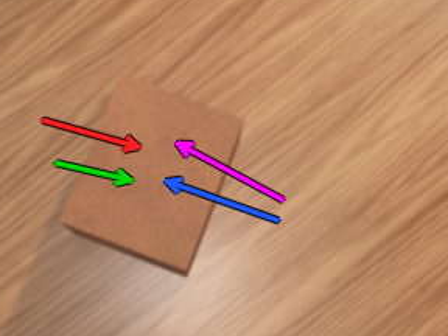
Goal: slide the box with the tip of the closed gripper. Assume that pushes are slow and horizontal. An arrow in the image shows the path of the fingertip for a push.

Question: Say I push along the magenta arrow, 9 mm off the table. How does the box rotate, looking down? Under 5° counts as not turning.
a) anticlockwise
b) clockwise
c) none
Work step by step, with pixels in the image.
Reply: The push goes from [282, 199] to [178, 143].
In the image, it goes mostly left.
The center of mass is at [155, 179]. Projected to the push's height, it's at [157, 185].
The push's line passes above the center of mass.
Pushing left, above the center of mass, turns it counterclockwise.
Answer: a
